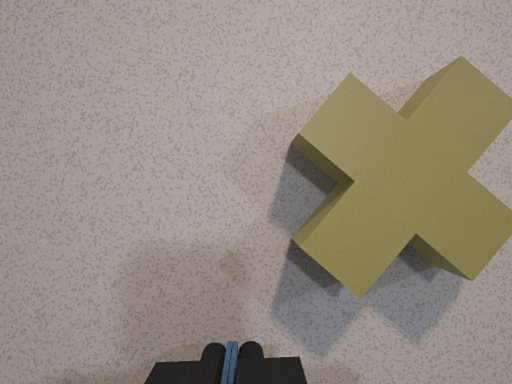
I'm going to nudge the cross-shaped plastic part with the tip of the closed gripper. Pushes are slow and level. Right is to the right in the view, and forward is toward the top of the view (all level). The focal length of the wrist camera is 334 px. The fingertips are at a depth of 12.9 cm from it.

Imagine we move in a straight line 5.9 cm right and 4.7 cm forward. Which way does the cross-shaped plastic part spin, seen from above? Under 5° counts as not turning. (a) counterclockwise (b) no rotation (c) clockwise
a
